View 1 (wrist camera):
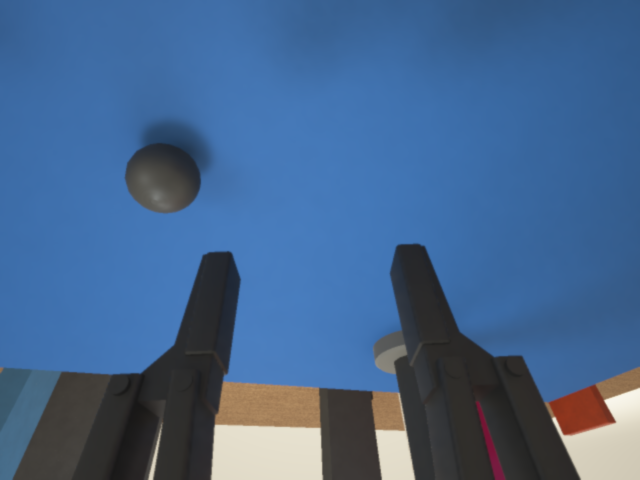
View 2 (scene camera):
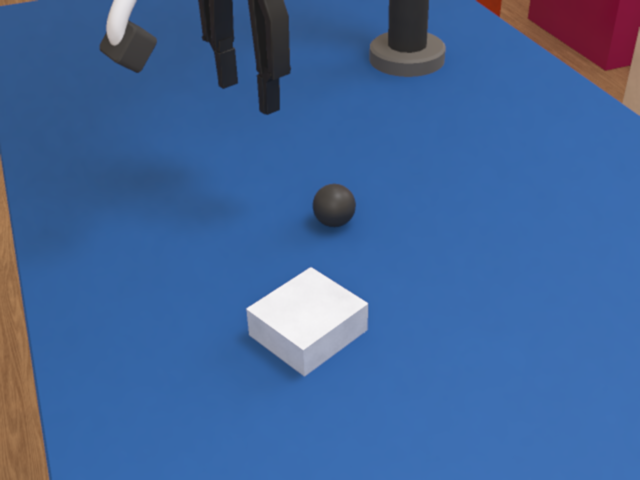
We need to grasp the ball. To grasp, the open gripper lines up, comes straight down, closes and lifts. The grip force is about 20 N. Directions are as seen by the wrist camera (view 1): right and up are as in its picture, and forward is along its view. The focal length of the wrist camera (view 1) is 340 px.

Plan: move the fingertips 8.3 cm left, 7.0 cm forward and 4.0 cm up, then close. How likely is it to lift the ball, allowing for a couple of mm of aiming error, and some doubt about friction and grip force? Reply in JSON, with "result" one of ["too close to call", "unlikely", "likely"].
{"result": "likely"}
